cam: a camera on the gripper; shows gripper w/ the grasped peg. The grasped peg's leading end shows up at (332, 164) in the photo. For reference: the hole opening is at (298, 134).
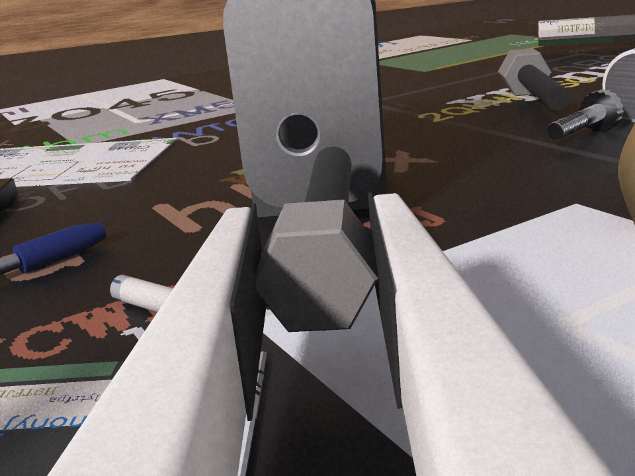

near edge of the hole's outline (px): (299, 115)
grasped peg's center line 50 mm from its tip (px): (319, 250)
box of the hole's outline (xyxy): [278, 115, 317, 153]
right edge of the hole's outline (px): (317, 136)
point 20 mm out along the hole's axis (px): (293, 157)
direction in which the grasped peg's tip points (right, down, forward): [0.07, -0.39, 0.92]
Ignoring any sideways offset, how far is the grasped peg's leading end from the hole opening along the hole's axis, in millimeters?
Hard to tell from nearly end-on: probably 2 to 22 mm. A side view would settle it.
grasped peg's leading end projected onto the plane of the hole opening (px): (333, 152)
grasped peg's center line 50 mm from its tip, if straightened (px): (331, 246)
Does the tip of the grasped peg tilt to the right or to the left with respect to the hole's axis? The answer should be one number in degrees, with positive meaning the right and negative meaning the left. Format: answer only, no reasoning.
+2
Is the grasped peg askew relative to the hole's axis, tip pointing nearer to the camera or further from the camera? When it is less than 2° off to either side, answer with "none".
none
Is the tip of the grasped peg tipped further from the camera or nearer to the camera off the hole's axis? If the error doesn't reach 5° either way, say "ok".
ok
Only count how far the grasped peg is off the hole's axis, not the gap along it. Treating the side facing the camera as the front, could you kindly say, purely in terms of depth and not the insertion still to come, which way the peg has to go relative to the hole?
Toward the front
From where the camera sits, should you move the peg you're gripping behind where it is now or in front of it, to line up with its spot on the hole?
In front
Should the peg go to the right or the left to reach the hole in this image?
The left
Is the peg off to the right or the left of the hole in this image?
The right
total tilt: 3°
